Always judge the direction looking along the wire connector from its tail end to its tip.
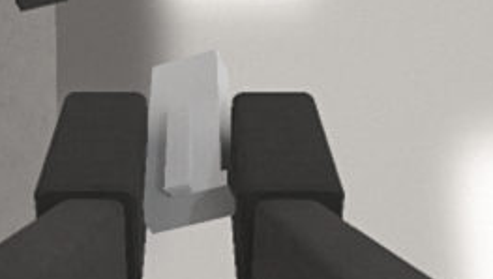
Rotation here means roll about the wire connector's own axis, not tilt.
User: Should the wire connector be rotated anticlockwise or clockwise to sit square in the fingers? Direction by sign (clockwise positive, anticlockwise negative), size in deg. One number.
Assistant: +21
